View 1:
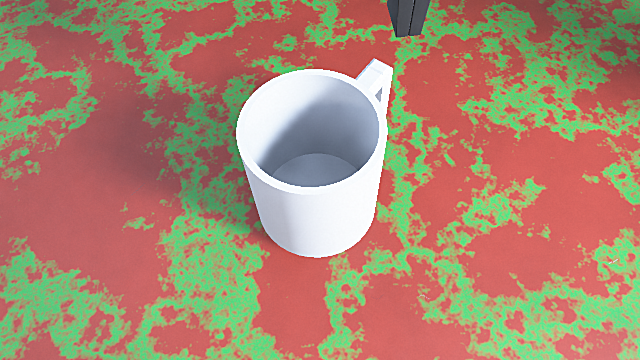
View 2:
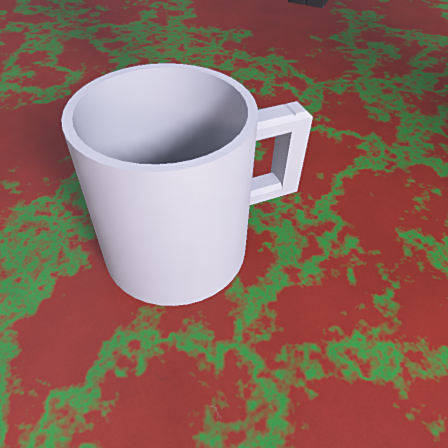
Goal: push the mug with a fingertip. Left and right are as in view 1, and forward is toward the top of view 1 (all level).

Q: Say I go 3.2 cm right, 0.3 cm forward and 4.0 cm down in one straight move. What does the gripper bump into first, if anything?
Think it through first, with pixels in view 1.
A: Path of the gripper's tip: (403, 19) to (460, 77)
Height above the table: 11.3 cm to 7.3 cm
Nothing is in the way.
Answer: Nothing
